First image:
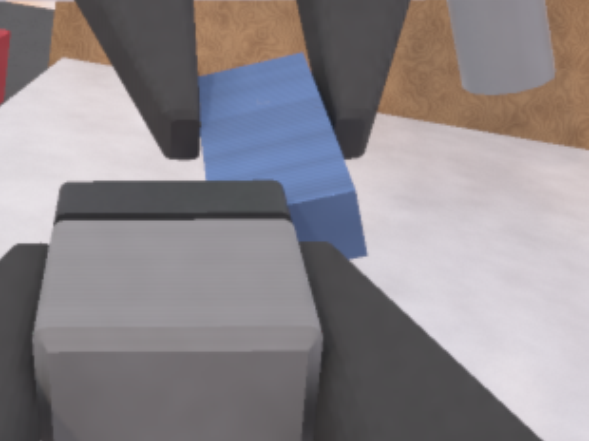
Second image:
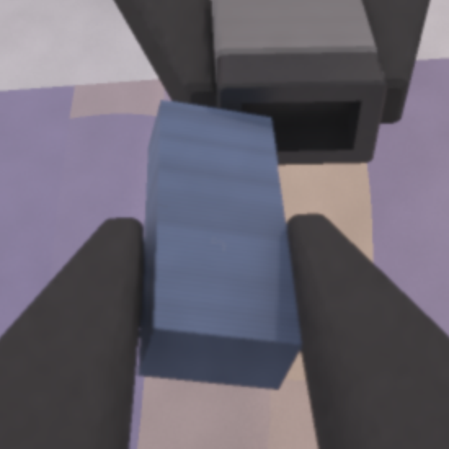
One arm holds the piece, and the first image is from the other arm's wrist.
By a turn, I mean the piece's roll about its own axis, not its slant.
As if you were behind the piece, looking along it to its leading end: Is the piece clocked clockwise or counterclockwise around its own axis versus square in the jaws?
clockwise

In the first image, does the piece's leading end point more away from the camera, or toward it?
toward
